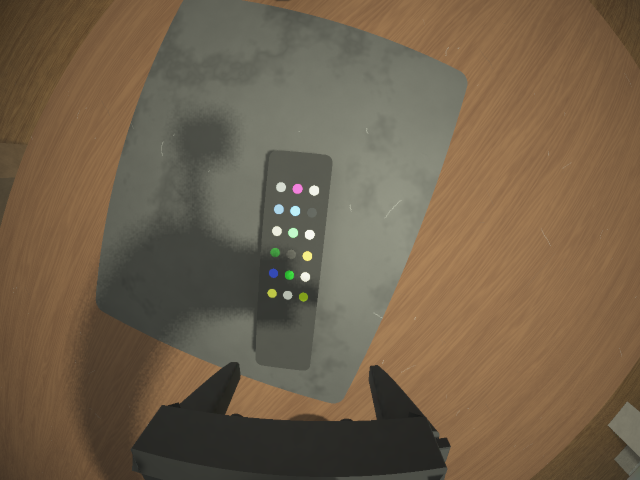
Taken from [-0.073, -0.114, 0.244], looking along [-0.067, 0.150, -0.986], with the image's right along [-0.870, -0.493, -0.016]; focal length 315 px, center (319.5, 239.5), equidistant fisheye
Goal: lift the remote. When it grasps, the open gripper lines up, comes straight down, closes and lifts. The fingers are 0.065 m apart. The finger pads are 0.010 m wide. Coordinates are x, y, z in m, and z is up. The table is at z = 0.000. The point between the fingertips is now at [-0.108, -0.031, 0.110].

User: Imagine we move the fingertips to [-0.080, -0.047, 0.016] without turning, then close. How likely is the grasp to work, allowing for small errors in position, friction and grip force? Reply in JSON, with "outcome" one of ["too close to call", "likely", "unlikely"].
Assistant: {"outcome": "too close to call"}

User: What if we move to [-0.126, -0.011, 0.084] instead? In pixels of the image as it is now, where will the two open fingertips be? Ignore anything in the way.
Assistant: [262, 383] and [369, 385]

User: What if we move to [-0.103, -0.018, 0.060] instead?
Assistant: [244, 339] and [342, 342]
